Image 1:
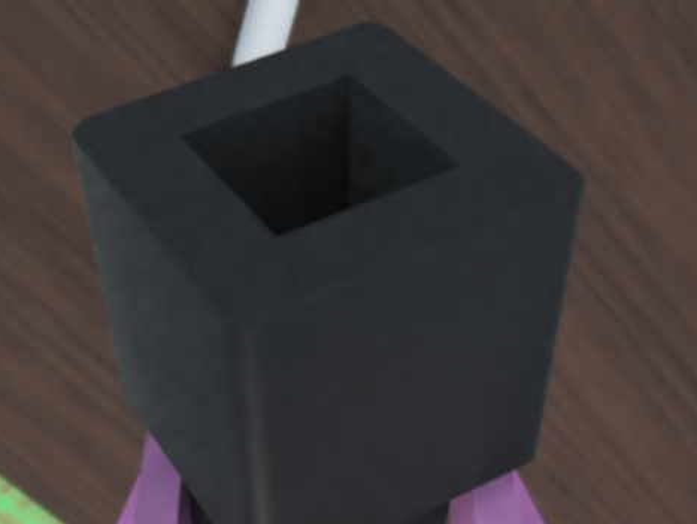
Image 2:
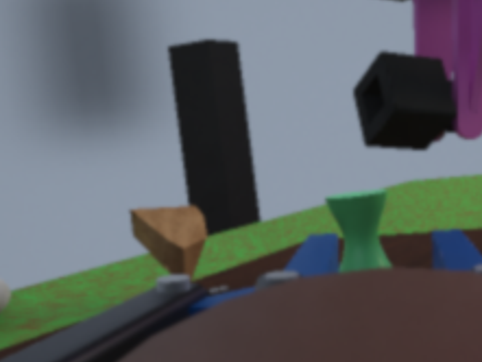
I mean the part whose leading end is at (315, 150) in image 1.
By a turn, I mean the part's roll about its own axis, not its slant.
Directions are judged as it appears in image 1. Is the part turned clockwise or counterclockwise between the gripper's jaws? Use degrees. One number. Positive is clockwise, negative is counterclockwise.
-29.3
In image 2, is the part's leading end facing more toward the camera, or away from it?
Toward
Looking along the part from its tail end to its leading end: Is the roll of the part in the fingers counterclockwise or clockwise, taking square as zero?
Clockwise
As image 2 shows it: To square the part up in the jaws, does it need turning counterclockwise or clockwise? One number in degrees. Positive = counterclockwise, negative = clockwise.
-29.3
